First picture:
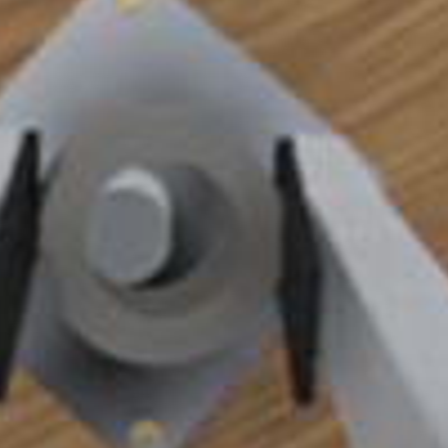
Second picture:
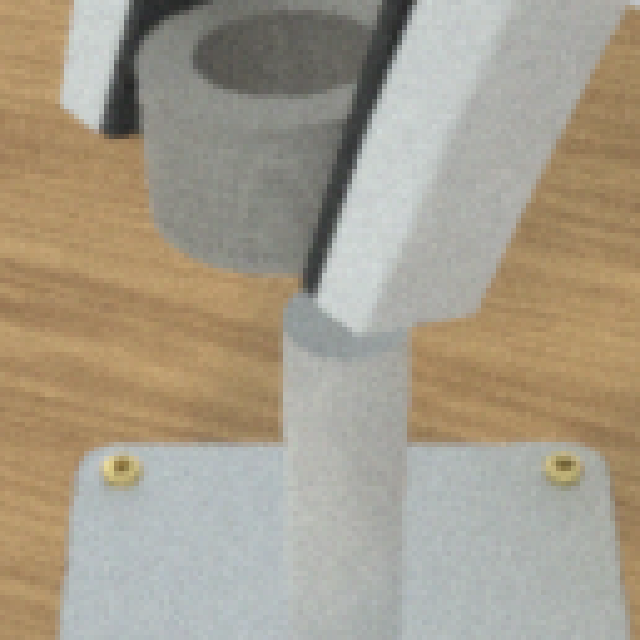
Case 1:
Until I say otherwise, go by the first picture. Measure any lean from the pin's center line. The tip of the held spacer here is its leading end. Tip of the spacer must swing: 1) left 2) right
2

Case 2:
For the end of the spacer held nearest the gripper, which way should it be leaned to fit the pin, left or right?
left

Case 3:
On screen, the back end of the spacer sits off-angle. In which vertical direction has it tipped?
Down

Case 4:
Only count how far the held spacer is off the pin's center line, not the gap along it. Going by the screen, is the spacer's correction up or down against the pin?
The correction is down on the screen.

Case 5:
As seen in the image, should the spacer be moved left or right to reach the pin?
Left
